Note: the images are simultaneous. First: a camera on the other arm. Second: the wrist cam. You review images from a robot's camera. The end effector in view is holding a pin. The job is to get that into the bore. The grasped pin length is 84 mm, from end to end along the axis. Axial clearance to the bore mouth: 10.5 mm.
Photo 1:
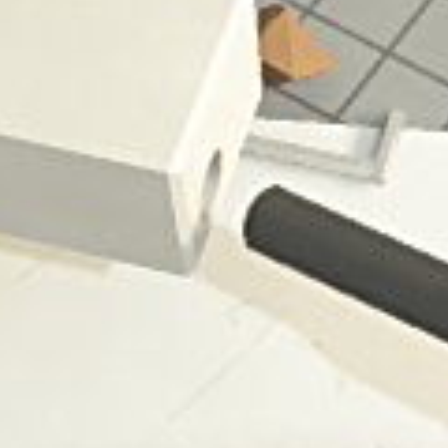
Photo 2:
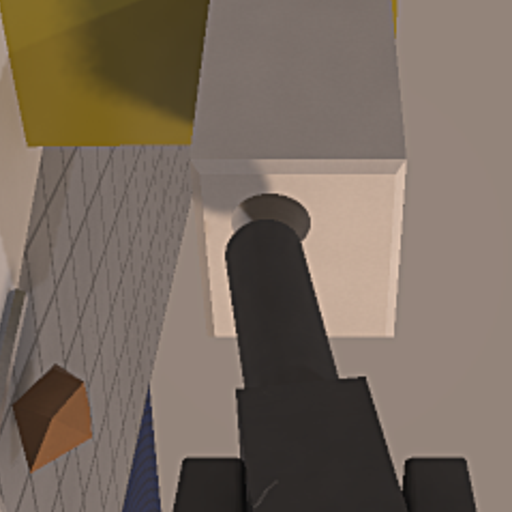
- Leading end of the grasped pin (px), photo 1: (258, 214)
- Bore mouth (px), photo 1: (211, 184)
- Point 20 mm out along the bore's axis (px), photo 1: (311, 207)
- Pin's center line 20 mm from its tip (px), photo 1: (345, 255)
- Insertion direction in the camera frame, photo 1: [-0.97, -0.21, 0.12]
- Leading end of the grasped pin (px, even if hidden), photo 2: (263, 250)
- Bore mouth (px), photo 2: (270, 223)
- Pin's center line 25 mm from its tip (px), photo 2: (279, 327)
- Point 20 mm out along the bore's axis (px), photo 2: (267, 305)
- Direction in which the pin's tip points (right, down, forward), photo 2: [-0.14, -0.47, 0.87]
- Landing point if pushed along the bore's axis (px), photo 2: (265, 208)
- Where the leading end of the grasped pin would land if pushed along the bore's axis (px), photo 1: (205, 202)
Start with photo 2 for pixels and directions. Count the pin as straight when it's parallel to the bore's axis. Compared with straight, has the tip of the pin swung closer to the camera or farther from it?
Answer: farther
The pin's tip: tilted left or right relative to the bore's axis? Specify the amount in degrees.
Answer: 7° left
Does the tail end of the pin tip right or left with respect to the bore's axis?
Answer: Right
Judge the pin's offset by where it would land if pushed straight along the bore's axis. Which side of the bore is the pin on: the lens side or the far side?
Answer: the lens side
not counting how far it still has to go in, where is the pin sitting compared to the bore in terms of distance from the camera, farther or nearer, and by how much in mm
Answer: nearer, 4 mm
